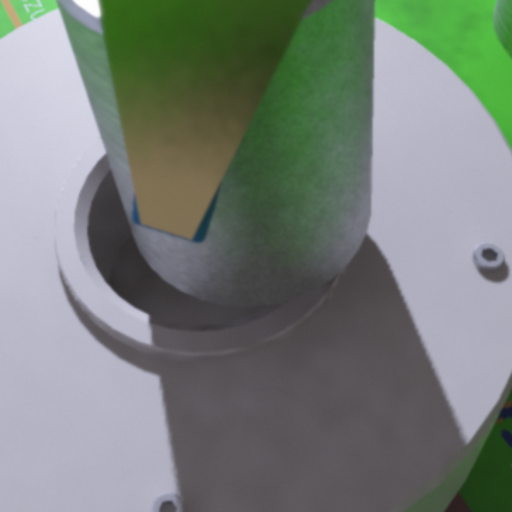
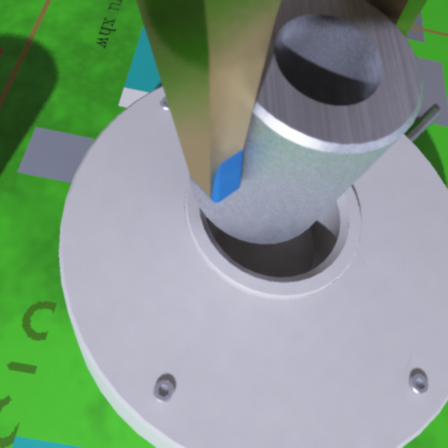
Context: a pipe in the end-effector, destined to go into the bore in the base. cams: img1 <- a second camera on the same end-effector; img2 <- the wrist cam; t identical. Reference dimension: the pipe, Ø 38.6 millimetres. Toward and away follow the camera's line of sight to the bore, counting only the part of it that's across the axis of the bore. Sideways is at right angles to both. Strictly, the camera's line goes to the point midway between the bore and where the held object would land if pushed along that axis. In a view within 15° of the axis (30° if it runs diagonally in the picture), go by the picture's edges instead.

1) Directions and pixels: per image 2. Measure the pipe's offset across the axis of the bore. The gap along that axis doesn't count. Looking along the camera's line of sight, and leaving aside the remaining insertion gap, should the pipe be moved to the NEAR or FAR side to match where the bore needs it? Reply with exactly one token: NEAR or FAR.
NEAR

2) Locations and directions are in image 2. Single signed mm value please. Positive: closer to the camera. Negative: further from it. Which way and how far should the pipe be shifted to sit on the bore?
3

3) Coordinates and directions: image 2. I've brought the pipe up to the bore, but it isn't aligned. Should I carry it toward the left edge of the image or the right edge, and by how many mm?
The right edge, 8 mm

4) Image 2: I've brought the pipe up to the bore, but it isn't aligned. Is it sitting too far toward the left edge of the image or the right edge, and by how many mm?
The left edge, 8 mm

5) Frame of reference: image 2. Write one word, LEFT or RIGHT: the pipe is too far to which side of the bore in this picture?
LEFT

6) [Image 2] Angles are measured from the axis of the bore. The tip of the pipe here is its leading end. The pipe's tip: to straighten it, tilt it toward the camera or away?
Toward, by 3°.

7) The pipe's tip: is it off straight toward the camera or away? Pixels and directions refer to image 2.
Away, by 3°.

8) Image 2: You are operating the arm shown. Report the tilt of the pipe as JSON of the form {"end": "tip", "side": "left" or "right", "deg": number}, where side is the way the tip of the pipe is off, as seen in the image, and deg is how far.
{"end": "tip", "side": "left", "deg": 3}

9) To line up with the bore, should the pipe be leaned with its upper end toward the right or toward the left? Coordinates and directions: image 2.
Its upper end should be leaned toward the left.

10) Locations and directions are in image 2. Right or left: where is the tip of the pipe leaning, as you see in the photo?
left
